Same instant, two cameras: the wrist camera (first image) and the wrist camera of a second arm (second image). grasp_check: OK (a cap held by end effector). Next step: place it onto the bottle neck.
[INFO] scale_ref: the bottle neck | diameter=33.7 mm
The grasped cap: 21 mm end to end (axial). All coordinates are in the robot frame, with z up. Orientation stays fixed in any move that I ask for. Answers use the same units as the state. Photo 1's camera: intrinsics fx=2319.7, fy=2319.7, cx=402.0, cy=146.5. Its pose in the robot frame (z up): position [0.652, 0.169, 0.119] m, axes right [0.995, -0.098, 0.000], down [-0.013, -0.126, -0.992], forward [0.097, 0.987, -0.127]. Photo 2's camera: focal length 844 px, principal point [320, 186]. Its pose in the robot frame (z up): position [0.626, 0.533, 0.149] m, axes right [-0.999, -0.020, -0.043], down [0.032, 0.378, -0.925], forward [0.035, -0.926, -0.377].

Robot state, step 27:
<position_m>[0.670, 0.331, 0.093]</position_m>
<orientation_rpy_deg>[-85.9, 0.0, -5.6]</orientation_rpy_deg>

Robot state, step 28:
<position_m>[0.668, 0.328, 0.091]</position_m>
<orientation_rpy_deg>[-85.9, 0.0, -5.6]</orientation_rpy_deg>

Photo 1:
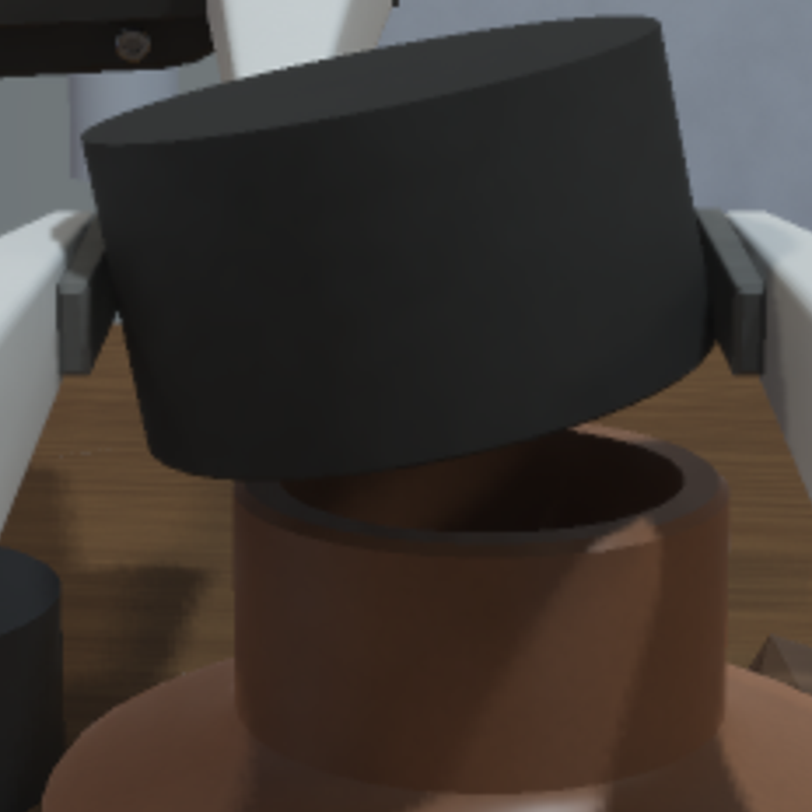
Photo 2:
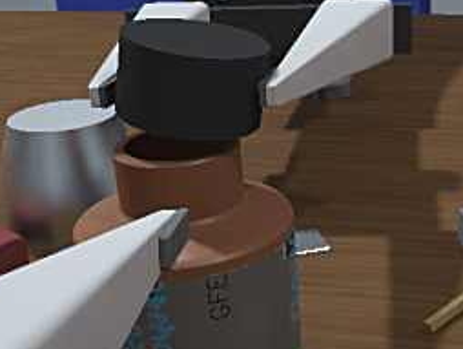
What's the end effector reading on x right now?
0.668 m
